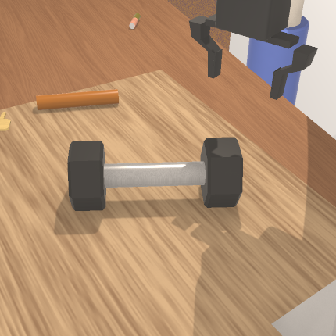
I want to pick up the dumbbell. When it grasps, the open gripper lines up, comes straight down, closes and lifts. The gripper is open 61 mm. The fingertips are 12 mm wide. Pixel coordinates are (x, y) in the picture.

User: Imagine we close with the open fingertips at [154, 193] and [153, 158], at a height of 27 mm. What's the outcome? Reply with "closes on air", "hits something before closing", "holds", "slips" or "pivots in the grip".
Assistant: holds
